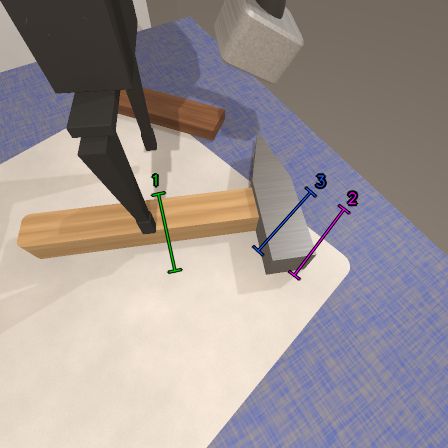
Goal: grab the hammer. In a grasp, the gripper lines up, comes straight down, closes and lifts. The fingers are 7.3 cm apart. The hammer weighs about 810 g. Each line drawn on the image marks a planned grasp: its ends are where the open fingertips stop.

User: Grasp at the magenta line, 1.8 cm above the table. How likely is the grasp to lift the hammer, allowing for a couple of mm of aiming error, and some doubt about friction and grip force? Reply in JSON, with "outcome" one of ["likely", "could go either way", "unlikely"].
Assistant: {"outcome": "unlikely"}
